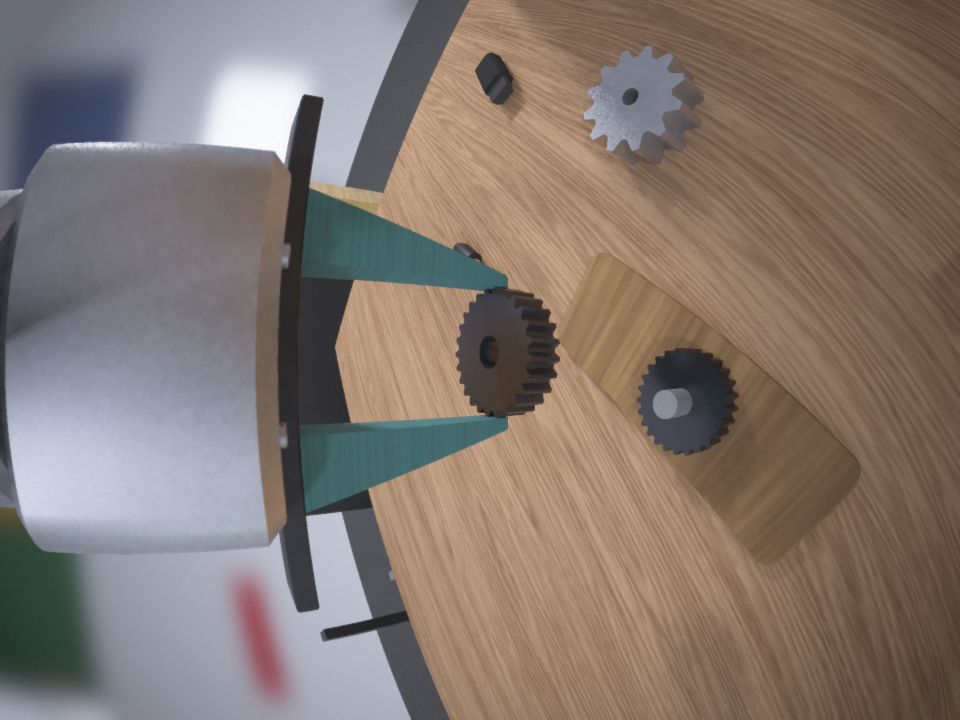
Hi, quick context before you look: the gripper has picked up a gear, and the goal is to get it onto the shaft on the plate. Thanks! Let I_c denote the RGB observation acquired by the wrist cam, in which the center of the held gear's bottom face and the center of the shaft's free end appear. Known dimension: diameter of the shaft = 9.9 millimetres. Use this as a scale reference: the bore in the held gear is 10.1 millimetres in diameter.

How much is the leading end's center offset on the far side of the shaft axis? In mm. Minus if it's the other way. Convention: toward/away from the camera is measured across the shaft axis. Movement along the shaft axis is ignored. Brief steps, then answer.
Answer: Leading end at (516, 352), shaft at (664, 404)
Gap along the axis ≈ 41.7 mm
Pushed straight on, it lands at (600, 354)
Its miss has a component of 62.7 px further from the camera
Scale that way ≈ 2.25 px/mm
Offset = 62.7 / 2.25 = 27.9 mm
Answer: 27.9
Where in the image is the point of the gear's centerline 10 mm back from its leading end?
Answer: (490, 352)
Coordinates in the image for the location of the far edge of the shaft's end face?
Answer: (652, 404)
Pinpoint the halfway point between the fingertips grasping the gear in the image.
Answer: (500, 352)
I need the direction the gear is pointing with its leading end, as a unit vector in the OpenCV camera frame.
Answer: [0.83, 0.00, 0.56]
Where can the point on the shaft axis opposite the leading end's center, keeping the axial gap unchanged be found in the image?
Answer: (585, 416)
